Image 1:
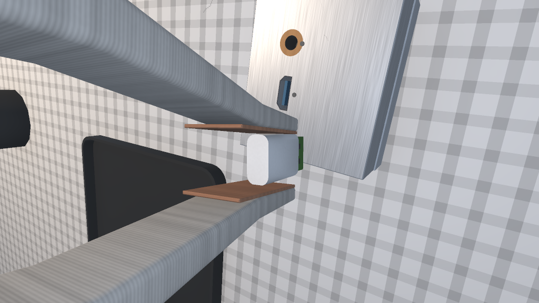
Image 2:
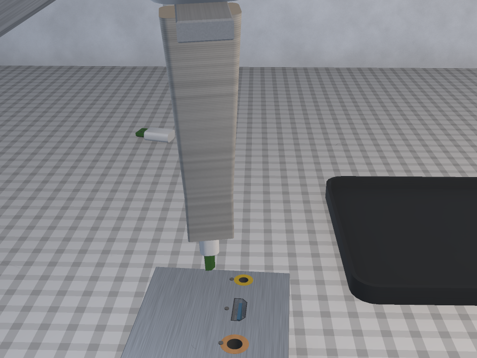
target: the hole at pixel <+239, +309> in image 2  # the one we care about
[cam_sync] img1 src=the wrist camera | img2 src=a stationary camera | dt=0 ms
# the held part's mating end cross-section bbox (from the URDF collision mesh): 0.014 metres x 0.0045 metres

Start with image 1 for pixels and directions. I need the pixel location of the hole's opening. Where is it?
(283, 93)

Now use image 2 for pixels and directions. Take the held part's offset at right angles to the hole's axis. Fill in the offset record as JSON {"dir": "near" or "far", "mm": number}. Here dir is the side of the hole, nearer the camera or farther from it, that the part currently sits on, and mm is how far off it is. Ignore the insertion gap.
{"dir": "far", "mm": 24.9}

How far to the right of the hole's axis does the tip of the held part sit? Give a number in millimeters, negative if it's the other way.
-13.0

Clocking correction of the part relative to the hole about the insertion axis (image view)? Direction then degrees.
CW 11 deg

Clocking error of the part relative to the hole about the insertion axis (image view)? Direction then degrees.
CCW 11 deg

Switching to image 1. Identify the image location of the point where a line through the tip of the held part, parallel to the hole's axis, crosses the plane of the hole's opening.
(306, 149)

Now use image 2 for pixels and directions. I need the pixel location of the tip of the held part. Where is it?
(209, 261)

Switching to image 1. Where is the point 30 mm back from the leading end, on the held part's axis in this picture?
(262, 159)

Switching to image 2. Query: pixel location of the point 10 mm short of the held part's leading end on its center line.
(208, 243)

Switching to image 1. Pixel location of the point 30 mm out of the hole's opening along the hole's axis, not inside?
(246, 91)

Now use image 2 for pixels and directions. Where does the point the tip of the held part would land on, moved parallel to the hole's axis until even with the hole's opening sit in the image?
(209, 276)

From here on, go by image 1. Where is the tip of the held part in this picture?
(298, 152)

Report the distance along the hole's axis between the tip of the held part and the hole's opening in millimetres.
8.5 mm

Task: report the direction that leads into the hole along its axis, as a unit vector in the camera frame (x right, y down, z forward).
[0.51, -0.16, 0.85]

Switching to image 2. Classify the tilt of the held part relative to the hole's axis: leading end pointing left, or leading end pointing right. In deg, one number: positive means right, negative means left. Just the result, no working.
0

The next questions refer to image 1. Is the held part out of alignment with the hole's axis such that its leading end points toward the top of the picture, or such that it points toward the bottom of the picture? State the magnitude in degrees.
Down, 5°

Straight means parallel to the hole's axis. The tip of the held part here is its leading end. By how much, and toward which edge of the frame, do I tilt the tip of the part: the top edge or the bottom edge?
5° toward the top edge
